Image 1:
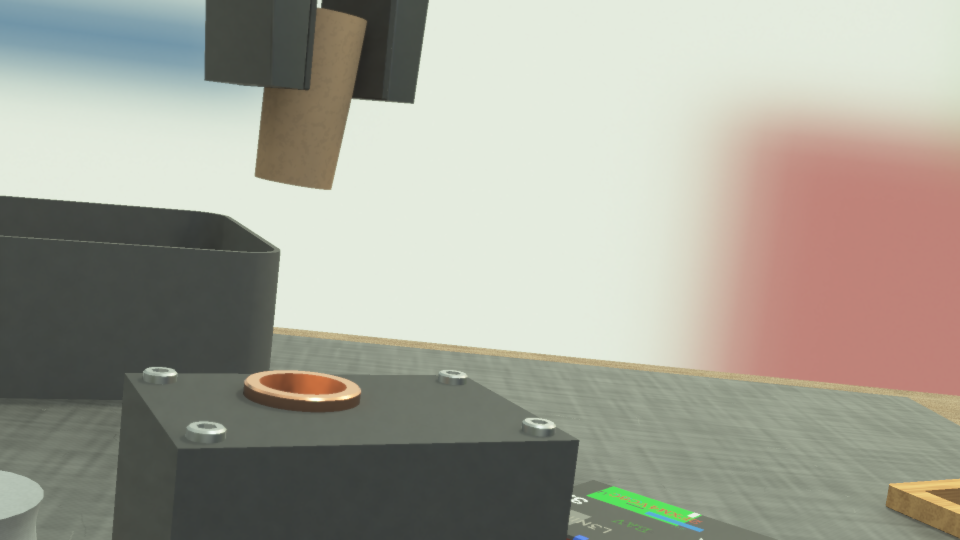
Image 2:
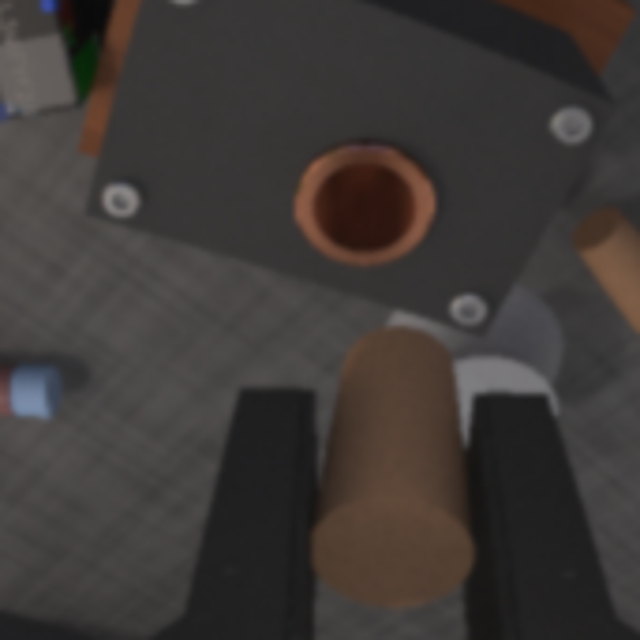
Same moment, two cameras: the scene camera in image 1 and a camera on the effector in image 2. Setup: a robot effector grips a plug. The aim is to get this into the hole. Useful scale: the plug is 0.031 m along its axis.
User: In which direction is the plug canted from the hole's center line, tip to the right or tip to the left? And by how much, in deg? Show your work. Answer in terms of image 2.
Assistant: Tip at (399, 372)
30 mm back along its center line: (391, 549)
If it were straight, that would be at (407, 556)
The difference has a component of 16.2 px to the left
At about 9.86 px/mm, that's 16.2 / 9.86 = 1.6 mm
Its back end leans asin(1.6 / 30) = 3° that way, so its tip points to the right
So: right, 3°
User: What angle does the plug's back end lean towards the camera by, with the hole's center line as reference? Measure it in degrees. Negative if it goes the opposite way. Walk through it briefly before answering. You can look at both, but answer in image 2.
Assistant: Tip at (399, 372)
30 mm back along its center line: (391, 549)
If it were straight, that would be at (407, 556)
The difference has a component of 7.7 px nearer to the camera
At about 6.33 px/mm, that's 7.7 / 6.33 = 1.2 mm
Its back end leans asin(1.2 / 30) = 2° that way, so its tip points further from the camera
So: +2
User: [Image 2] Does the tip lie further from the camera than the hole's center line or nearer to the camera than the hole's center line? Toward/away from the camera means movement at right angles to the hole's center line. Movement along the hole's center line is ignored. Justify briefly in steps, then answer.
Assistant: Image 2: tip at (399, 372), hole at (364, 208)
Image 1: tip at (293, 182), hole at (303, 383)
Let g be the gap along the axis, d the offset away from image 2's camera, and s the offset to the right in image 2
s ≈ 4.2 mm
In image 2 it looks 20.5 mm out along the axis: 0.47 g + 0.88 d - 0.03 s = 20.5
In image 1 it looks 36.0 mm out along the axis: 0.97 g + 0.17 d - 0.16 s = 36.0
Solving: g = 37.2 mm, d = 3.6 mm
So: further
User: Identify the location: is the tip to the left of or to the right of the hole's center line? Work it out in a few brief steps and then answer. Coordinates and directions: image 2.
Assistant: Tip at (399, 372), hole at (364, 208)
Gap along the axis ≈ 37.1 mm
Pushed straight in, it lands at (391, 226)
Its miss has a component of 26.5 px to the right
Scale that way ≈ 6.37 px/mm
Offset = 26.5 / 6.37 = 4.2 mm
So: right
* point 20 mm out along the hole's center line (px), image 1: (313, 278)
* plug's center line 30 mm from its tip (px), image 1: (320, 17)
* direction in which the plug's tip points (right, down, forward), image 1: [-0.18, 0.98, 0.11]
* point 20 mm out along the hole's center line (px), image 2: (364, 277)
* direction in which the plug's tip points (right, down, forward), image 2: [0.05, -0.66, 0.75]
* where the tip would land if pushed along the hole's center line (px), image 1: (274, 381)
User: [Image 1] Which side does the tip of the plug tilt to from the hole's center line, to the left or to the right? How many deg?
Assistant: left, 4°
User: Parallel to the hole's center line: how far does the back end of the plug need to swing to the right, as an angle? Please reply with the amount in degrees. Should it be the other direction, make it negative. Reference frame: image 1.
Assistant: -4
